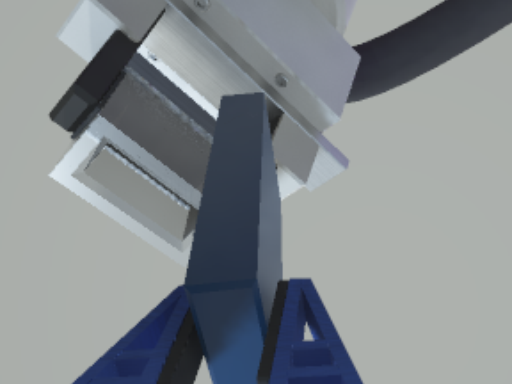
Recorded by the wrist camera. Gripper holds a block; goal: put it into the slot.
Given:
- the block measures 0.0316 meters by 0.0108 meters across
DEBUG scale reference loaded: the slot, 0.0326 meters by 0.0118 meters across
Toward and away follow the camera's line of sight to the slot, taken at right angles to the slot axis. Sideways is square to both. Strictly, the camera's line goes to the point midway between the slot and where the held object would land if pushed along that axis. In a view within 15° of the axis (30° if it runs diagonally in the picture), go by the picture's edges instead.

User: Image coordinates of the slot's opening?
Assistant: (146, 198)
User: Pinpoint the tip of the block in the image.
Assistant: (253, 150)
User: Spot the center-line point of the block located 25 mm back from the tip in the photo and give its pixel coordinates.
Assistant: (250, 193)
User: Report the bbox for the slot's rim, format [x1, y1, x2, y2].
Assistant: [81, 145, 206, 245]
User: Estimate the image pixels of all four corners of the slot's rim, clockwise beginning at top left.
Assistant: (106, 145), (206, 220), (181, 245), (81, 175)
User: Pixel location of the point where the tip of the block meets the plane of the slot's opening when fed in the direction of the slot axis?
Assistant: (253, 149)
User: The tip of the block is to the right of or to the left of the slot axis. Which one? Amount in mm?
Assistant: 24.9 mm right
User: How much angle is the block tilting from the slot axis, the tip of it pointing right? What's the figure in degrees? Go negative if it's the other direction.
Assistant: 0
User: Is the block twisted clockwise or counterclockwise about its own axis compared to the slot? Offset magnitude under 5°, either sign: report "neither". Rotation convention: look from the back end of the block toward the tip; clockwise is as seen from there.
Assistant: Clockwise
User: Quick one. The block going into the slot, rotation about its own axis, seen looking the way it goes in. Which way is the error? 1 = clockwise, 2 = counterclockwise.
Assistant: 1
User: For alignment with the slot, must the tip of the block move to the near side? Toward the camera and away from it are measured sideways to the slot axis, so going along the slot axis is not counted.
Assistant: No
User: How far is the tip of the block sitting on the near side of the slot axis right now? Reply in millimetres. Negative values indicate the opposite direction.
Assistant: +23.4
